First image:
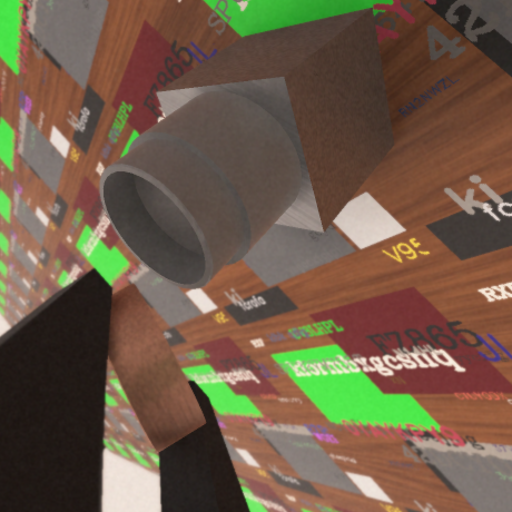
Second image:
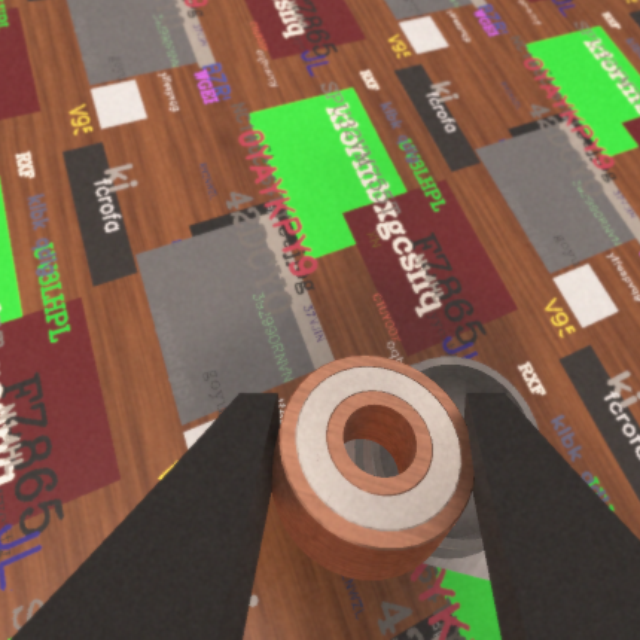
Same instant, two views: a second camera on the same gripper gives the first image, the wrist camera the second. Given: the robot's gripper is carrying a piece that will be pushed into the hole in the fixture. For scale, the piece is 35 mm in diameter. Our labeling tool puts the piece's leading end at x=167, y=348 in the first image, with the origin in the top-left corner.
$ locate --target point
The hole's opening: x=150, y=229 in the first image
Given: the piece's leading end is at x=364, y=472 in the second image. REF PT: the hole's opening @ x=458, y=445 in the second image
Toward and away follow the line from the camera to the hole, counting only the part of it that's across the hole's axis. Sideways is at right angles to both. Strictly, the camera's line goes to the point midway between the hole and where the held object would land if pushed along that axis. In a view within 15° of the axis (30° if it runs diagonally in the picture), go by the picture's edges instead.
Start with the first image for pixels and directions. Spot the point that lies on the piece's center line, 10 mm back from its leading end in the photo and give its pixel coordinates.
x=130, y=370
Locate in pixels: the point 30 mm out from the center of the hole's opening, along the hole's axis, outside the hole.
x=60, y=307
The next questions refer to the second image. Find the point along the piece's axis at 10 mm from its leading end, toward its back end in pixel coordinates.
x=377, y=445
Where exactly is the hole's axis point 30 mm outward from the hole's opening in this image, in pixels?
x=505, y=426
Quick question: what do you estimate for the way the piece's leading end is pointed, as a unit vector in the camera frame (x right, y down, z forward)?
[-0.23, 0.77, 0.59]
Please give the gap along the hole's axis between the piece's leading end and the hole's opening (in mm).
16
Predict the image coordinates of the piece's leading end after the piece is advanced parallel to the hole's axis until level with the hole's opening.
x=354, y=478
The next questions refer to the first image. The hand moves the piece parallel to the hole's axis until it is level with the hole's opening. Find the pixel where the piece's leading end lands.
x=208, y=303
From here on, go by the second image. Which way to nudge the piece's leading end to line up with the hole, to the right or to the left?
Right
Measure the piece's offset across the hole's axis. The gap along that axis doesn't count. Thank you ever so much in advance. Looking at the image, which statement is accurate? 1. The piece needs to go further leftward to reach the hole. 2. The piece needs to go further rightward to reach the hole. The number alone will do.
2
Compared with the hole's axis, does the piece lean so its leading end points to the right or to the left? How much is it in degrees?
6° left
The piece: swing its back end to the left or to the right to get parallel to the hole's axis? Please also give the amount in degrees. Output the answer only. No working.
6° left
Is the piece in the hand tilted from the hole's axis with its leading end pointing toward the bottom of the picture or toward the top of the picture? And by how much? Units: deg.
22° down
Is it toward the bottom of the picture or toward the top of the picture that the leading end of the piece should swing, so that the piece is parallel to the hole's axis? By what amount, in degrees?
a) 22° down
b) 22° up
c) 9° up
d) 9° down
b
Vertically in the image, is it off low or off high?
Low
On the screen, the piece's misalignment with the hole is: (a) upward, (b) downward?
(b) downward
